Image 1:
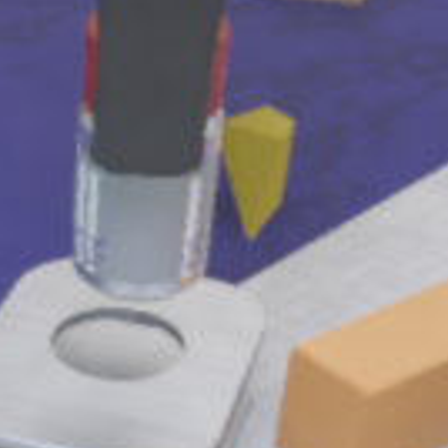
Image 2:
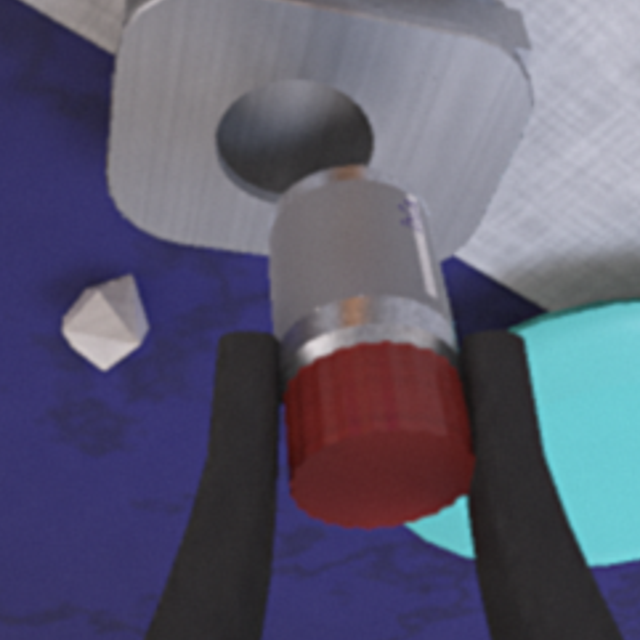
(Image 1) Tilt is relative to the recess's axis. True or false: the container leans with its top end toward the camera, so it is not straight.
True
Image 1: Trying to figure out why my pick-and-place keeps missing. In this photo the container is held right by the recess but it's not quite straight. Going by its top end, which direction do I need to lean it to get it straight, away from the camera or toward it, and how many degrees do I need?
Away from the camera, 3°
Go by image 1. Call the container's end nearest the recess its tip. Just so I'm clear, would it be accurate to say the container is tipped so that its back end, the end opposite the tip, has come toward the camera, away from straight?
Yes
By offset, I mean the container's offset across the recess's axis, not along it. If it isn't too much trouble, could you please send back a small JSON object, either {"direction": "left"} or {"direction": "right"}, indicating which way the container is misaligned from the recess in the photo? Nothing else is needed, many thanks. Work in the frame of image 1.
{"direction": "right"}
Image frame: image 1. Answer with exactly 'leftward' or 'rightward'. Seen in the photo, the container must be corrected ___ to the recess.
leftward
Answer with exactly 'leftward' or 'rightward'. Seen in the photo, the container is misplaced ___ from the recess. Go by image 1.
rightward
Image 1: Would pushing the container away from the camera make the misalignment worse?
No
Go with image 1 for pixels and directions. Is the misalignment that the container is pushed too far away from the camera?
No
